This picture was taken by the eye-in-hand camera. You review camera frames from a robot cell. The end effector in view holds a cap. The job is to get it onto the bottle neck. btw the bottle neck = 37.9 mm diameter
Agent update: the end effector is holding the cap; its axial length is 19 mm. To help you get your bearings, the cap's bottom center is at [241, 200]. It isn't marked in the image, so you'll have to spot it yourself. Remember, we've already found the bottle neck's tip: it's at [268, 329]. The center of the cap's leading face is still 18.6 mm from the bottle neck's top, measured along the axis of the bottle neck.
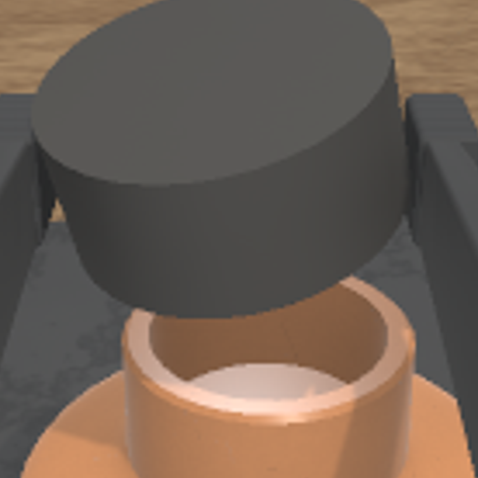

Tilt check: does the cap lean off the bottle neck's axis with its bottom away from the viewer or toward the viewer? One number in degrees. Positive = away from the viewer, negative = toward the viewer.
12

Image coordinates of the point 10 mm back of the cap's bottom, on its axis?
[225, 135]

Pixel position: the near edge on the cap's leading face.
[246, 317]

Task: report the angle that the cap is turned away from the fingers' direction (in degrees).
79

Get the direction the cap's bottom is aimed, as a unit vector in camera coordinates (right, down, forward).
[0.19, 0.81, 0.56]

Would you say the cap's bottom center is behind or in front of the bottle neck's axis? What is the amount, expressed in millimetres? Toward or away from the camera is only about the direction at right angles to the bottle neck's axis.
0.1 mm in front

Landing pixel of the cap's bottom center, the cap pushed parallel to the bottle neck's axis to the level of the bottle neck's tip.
[241, 329]

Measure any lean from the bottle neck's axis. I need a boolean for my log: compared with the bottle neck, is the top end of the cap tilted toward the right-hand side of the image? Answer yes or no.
no

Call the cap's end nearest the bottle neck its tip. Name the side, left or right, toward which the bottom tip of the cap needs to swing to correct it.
left
